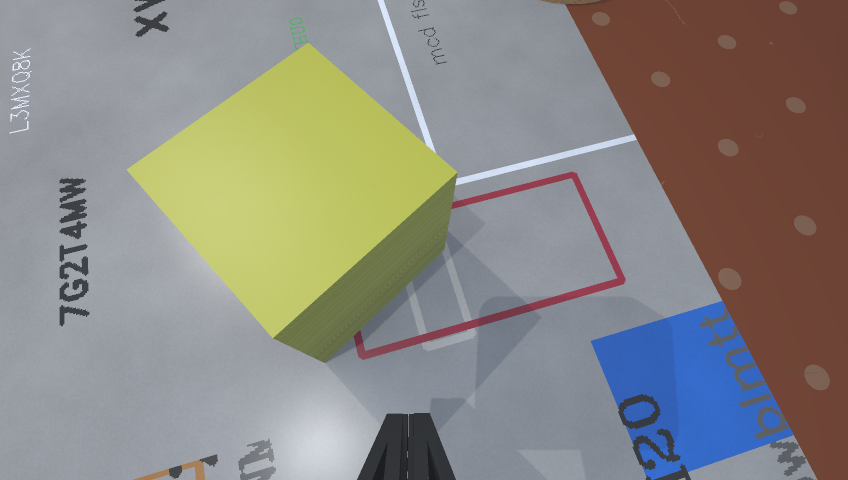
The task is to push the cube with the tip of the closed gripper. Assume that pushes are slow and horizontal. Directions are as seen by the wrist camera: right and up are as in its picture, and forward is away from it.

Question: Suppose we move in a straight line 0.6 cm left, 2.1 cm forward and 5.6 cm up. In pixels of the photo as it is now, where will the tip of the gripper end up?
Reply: [390, 200]

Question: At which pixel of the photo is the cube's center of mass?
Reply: [317, 217]

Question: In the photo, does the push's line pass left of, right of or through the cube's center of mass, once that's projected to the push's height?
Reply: Right of it

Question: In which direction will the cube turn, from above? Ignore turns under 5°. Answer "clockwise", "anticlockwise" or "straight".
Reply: anticlockwise
